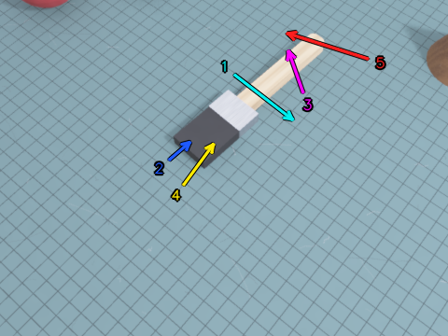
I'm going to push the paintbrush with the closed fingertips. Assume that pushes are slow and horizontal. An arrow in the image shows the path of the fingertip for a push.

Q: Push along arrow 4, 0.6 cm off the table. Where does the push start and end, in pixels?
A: From [183, 184] to [213, 144]

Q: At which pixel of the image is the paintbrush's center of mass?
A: [246, 102]

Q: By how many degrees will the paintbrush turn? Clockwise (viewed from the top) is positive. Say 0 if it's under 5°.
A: 0
